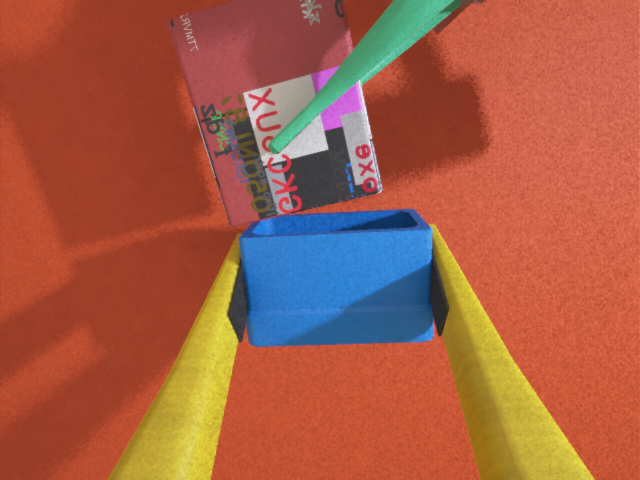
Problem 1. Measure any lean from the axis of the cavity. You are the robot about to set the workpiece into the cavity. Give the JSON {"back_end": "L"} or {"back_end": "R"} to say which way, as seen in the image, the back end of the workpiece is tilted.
{"back_end": "L"}

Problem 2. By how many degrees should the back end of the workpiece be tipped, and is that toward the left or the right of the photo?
10°, toward the right.

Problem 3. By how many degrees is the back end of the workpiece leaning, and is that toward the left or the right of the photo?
10°, toward the left.

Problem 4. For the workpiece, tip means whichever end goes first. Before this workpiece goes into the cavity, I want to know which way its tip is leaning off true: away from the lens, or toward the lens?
Toward the lens

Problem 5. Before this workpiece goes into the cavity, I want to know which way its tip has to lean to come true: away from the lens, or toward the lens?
Away from the lens

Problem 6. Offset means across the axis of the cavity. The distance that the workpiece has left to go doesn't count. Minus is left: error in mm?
-10.2 mm

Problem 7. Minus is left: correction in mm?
10.2 mm

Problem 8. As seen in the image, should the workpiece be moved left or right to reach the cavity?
Right

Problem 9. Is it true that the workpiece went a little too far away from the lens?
No

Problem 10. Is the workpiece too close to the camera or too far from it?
Too close
